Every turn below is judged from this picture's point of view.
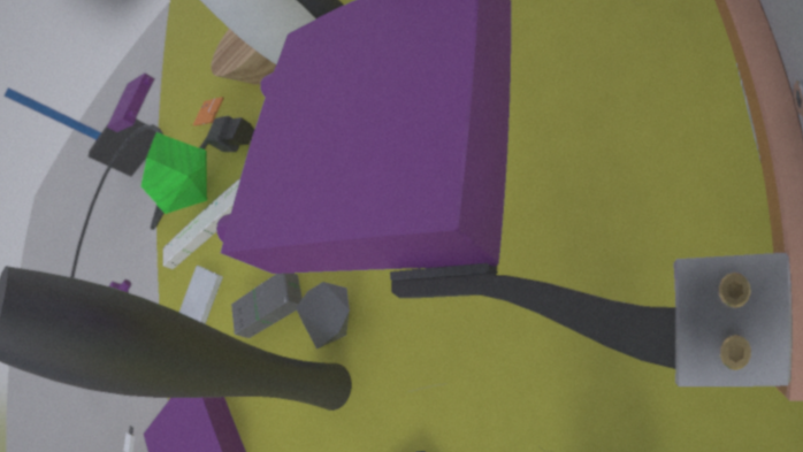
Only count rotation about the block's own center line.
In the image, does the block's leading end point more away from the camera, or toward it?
Away
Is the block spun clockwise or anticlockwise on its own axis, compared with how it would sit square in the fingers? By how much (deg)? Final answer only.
14° clockwise
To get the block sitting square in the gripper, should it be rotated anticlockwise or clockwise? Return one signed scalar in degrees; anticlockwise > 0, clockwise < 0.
+14
